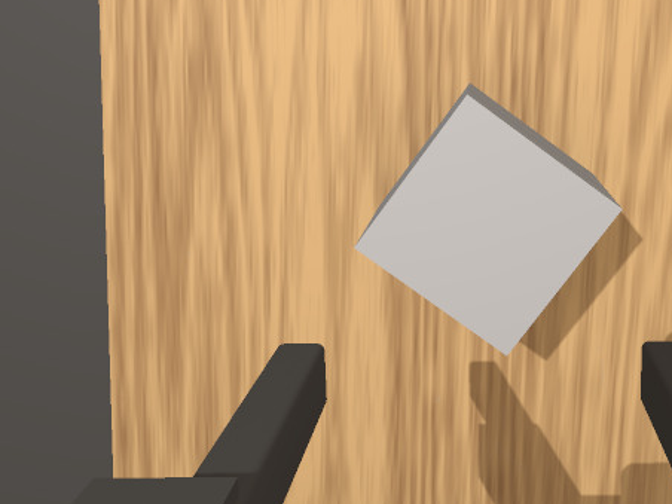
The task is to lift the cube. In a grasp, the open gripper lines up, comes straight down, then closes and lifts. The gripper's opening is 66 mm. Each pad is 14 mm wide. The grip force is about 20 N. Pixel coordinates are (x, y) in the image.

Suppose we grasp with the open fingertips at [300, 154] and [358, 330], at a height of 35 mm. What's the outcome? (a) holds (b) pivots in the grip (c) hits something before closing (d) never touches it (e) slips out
d
